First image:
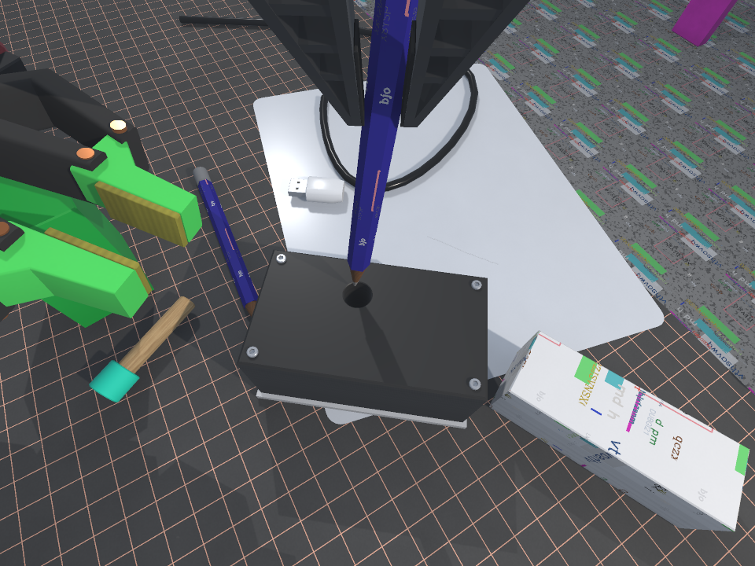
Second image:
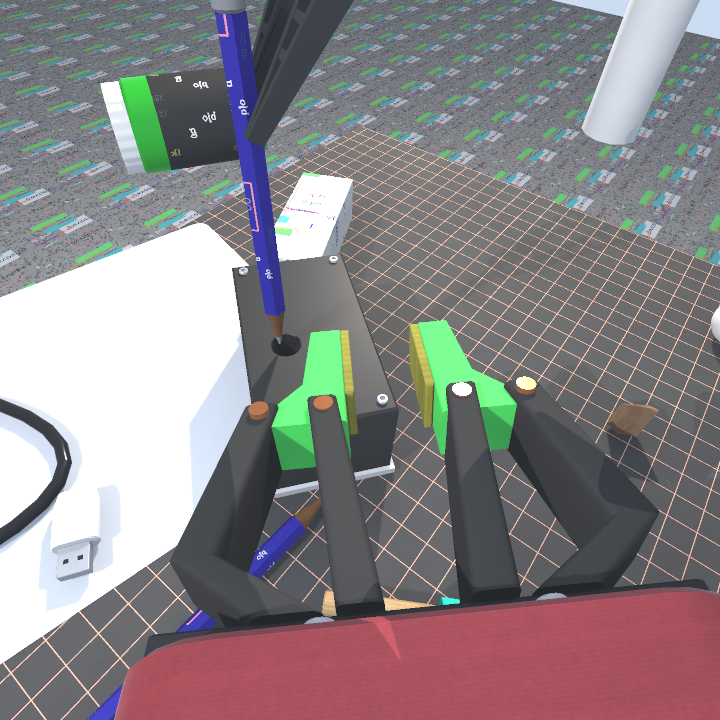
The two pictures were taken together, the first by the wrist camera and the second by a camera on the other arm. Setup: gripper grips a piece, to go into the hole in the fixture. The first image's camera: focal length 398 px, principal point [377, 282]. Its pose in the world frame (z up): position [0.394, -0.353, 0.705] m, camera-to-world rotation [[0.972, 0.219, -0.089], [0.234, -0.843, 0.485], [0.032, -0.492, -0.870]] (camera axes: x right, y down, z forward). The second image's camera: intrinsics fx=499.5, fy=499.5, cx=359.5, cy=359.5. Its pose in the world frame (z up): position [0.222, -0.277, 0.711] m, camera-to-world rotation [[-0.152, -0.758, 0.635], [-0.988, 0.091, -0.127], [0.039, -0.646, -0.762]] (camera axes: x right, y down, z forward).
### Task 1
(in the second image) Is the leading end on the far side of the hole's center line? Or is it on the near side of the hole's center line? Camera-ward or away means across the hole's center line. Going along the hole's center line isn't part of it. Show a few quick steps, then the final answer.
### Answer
The second image: leading end at [279, 343], hole at [286, 344]
The first image: leading end at [354, 285], hole at [357, 294]
Let g be the gap along the axis, d the offset away from the second image's camera, and s the offset to the right in the second image
s ≈ -2.6 mm
In the second image it looks 0.9 mm out along the axis: 0.67 g + 0.74 d + 0.01 s = 0.9
In the first image it looks -1.1 mm across the axis (right is positive): 0.97 d - 0.25 s = -1.1
Solving: g = 3.4 mm, d = -1.8 mm
Answer: Near side
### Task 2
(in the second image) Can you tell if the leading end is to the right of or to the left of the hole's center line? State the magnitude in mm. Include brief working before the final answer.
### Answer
Leading end at [279, 343], hole at [286, 344]
Gap along the axis ≈ 3.3 mm
Pushed straight in, it lands at [280, 348]
Its miss has a component of 6.0 px left
Scale that way ≈ 2.32 px/mm
Offset = 6.0 / 2.32 = 2.6 mm
Answer: 2.6 mm left
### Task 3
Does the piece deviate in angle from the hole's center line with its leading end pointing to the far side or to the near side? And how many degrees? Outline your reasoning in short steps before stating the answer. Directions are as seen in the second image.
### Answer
If it were straight, the piece would be seen about 43° from end-on
It's seen about 48° from end-on
Its top leans 48 - 43 = 5° to the far side, so its leading end points to the near side
Answer: 5° to the near side
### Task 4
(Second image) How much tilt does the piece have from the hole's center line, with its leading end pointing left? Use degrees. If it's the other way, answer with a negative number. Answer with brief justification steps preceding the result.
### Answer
Leading end at [279, 343]
50 mm back along its center line: [264, 241]
If it were straight, that would be at [268, 248]
The difference has a component of 2.6 px left
At about 2.85 px/mm, that's 2.6 / 2.85 = 0.9 mm
Its top leans asin(0.9 / 50) = 1° that way, so its leading end points right
Answer: -1
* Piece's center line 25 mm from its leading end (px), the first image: [359, 254]
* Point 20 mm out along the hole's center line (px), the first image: [356, 271]
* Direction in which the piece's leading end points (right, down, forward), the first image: [-0.12, 0.49, 0.86]
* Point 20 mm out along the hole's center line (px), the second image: [282, 311]
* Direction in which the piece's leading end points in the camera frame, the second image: [0.00, 0.71, 0.70]
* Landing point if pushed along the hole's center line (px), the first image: [355, 288]
